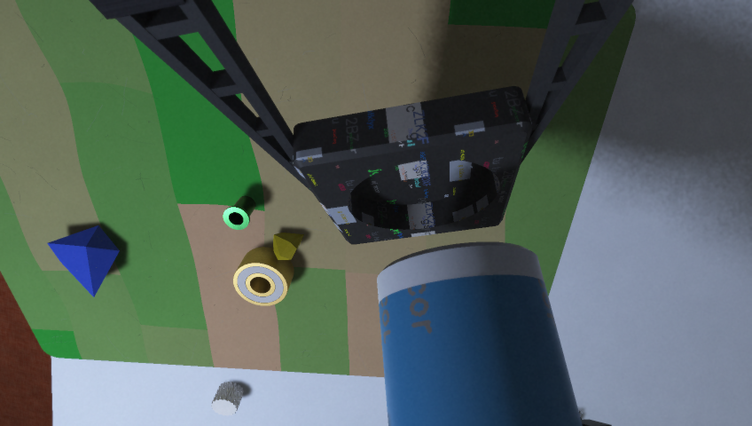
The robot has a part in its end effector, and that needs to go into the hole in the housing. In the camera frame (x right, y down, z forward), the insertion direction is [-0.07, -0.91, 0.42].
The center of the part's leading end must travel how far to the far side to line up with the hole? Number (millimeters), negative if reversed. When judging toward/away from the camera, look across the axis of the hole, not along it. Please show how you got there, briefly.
Leading end at [454, 268], hole at [422, 200]
Gap along the axis ≈ 28.2 mm
Pushed straight in, it lands at [443, 200]
Its miss has a component of 3.1 px to the far side
Scale that way ≈ 1.08 px/mm
Offset = 3.1 / 1.08 = 2.9 mm
Answer: -2.9

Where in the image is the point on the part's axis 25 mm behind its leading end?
[466, 337]

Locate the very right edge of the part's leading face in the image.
[529, 258]

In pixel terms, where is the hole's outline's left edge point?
[349, 211]

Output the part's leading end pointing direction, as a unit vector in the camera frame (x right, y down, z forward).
[-0.08, -0.90, 0.42]

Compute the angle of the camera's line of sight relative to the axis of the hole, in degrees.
64

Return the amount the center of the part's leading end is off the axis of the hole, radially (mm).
8.7
